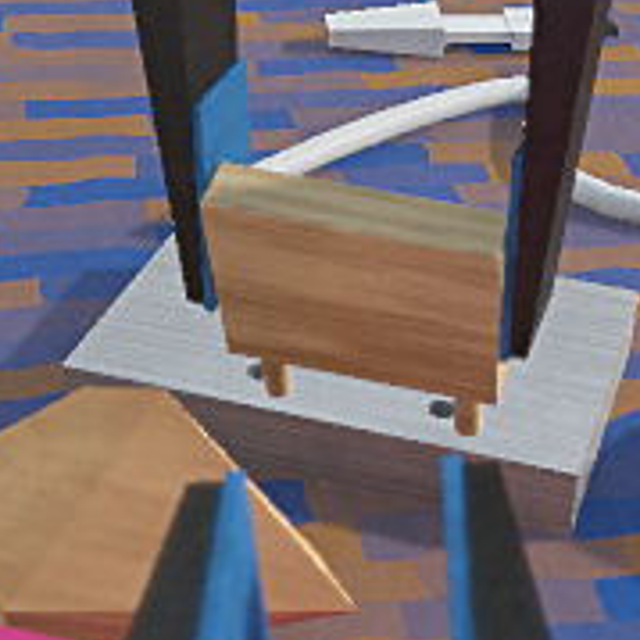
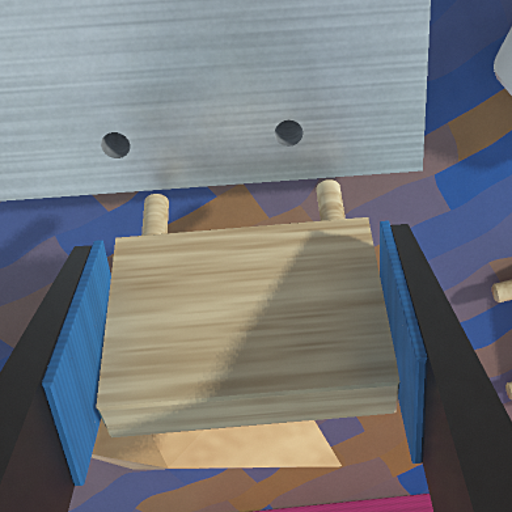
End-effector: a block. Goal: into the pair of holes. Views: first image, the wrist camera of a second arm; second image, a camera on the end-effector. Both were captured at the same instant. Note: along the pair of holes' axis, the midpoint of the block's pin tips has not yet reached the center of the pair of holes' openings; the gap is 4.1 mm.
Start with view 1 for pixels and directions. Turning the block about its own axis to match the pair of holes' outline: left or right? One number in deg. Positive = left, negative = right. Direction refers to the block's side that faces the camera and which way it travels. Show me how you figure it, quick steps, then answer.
Across its leading end, its midline runs from (266, 387) to (481, 430)
Matched to the pair of holes, that would run from (267, 386) to (480, 431)
So it's rolled about 1° right
Answer: 1
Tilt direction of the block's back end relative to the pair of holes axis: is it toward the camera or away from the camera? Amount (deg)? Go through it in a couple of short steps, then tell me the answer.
If it were straight, the block would be seen about 54° from end-on
It's seen about 38° from end-on
Its back end leans 54 - 38 = 16° toward the camera, so its leading end points away from the camera
Answer: Toward, 16°
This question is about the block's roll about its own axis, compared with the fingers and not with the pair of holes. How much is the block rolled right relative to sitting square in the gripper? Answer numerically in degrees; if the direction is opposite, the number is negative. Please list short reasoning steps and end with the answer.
Across its leading end, its midline runs from (266, 387) to (481, 430)
Square in the fingers, that would run from (266, 388) to (481, 430)
So it's rolled about 0°
Answer: 0
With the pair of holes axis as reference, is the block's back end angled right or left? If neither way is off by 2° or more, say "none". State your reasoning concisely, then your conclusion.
Leading end at (372, 408)
30 mm back along its center line: (362, 277)
If it were straight, that would be at (379, 240)
The difference has a component of 16.2 px left
At about 7.03 px/mm, that's 16.2 / 7.03 = 2.3 mm
Its back end leans asin(2.3 / 30) = 4° that way, so its leading end points right
Answer: Left
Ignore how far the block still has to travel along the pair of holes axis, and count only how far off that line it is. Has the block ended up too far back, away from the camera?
No
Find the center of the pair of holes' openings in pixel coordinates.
(351, 390)
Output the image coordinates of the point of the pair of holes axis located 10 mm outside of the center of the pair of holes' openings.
(352, 338)
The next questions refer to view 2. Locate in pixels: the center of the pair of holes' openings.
(202, 139)
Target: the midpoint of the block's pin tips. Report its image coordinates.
(242, 193)
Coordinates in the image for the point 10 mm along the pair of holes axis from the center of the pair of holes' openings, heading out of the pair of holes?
(199, 164)
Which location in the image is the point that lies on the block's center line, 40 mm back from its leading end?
(250, 389)
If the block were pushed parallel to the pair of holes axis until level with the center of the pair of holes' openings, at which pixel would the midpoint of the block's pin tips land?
(242, 182)
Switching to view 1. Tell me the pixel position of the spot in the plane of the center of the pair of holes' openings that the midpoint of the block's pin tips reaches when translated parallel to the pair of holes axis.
(371, 429)
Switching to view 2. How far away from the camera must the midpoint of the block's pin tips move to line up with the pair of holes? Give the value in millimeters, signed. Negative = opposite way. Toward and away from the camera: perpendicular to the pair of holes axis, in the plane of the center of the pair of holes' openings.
-8.2
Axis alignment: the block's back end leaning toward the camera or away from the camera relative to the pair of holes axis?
Away
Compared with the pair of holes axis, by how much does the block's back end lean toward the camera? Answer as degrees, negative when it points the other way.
-16
